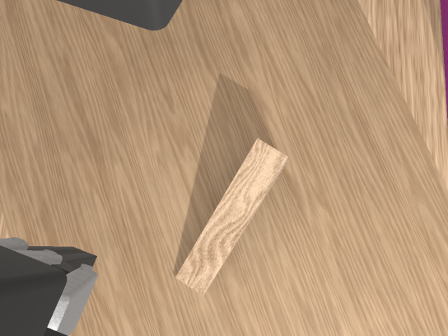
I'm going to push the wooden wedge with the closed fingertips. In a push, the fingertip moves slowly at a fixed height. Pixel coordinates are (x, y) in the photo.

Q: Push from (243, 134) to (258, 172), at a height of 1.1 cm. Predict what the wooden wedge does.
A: It slides, and turns clockwise by about 20° (seen from above).

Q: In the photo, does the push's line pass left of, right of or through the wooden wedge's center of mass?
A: Right of it

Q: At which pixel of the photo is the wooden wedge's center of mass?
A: (242, 201)
